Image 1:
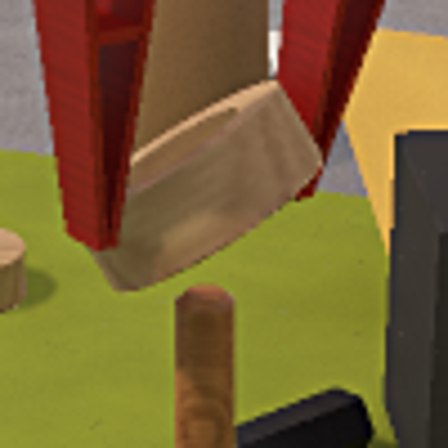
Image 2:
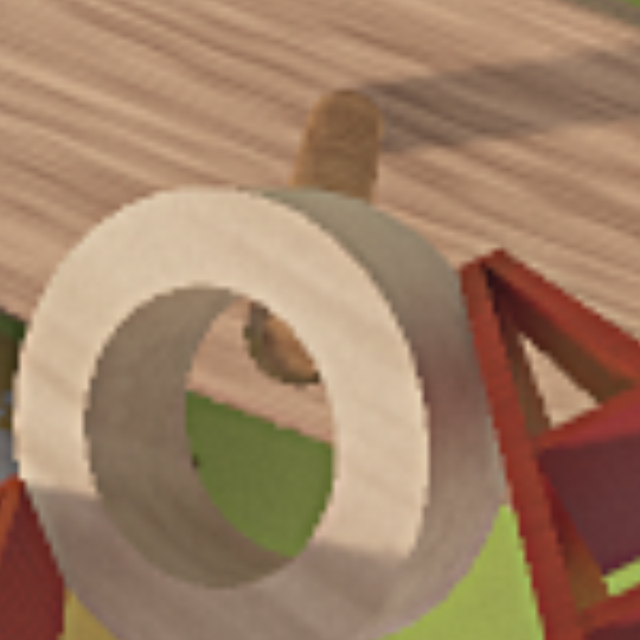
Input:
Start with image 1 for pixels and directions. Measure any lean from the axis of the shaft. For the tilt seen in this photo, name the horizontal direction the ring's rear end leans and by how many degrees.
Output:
Left, 32°
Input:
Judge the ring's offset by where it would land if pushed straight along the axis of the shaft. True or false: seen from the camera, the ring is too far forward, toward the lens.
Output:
True
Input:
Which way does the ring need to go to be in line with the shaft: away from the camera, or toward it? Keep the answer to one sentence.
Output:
It needs to go away from the camera.
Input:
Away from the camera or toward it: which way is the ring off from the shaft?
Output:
toward
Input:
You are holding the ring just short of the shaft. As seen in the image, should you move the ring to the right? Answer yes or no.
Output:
No
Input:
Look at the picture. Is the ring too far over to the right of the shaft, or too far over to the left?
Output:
right
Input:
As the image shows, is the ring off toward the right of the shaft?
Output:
Yes
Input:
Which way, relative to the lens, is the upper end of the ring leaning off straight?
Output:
Away from the lens
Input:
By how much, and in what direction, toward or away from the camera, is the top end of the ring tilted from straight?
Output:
7° away from the camera
